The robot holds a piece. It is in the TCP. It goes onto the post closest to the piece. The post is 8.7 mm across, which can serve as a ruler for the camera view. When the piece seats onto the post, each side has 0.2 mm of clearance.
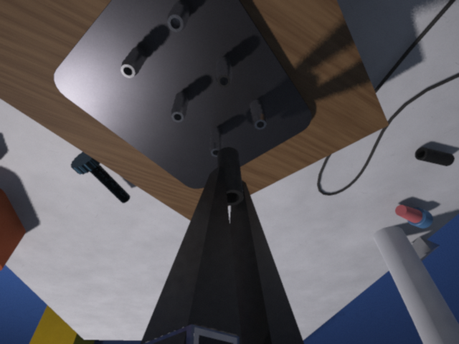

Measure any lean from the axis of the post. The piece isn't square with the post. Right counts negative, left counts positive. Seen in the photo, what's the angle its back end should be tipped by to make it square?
2°

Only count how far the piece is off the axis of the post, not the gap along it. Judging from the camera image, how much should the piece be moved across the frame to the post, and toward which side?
7.5 mm toward the left

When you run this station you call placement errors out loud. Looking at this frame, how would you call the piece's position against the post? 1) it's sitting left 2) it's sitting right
2
